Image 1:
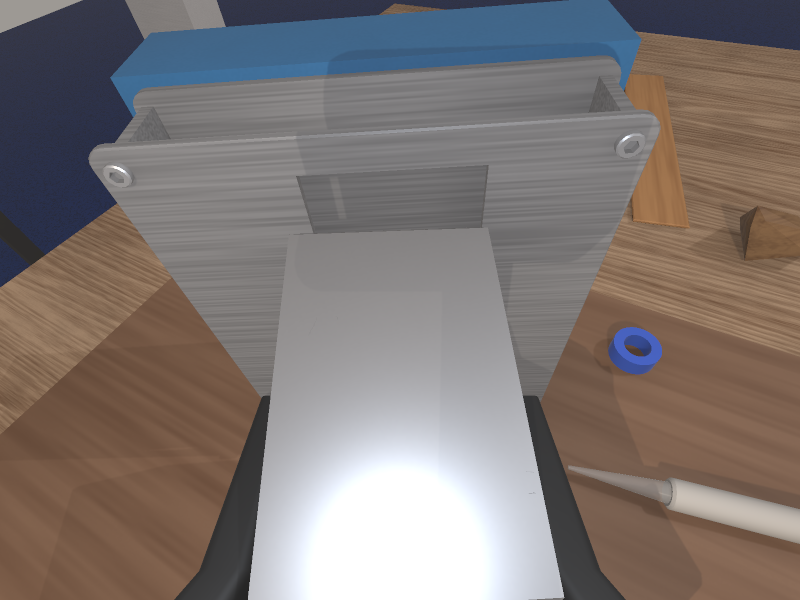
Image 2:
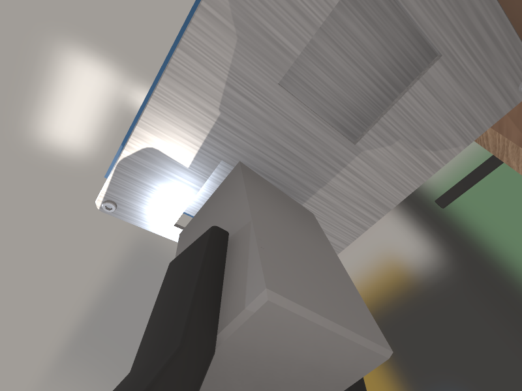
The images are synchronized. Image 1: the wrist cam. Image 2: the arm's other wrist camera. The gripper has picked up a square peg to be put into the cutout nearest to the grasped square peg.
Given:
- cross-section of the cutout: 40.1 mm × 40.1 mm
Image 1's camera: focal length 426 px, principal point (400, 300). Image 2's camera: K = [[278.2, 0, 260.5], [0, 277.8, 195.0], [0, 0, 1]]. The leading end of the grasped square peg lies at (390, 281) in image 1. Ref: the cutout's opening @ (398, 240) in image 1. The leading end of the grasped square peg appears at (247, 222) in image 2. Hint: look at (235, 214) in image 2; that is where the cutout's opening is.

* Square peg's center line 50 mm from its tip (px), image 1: (400, 511)
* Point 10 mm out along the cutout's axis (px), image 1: (397, 271)
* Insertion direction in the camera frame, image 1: [0.00, -0.79, 0.62]
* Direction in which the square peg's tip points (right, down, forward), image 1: [-0.05, -0.85, 0.52]
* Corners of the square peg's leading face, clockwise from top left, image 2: (239, 164), (308, 212), (253, 268), (184, 231)
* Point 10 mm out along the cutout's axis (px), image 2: (236, 230)
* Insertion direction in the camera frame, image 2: [-0.11, -0.58, 0.81]
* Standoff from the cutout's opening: 8.6 mm
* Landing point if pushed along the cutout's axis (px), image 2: (246, 209)
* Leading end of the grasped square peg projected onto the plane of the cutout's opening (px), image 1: (390, 256)
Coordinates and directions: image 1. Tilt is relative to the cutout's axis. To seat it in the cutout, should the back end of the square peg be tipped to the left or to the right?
left
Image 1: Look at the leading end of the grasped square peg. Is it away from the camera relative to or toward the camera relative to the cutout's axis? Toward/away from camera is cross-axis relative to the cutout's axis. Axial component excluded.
Away
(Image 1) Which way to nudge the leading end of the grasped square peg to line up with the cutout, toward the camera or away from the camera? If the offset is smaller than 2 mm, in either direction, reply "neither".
Toward
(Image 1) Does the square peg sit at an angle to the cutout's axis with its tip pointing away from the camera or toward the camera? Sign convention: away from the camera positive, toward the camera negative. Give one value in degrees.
-7
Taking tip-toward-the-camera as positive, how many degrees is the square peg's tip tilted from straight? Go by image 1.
7 degrees
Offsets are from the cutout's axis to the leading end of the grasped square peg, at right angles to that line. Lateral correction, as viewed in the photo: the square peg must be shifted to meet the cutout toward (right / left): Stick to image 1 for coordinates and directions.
Right
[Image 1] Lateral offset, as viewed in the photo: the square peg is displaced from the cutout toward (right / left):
Left
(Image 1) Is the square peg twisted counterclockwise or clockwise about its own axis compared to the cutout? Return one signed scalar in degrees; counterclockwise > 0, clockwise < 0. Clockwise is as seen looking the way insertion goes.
-4
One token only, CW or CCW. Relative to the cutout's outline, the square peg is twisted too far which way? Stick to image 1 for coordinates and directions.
CW
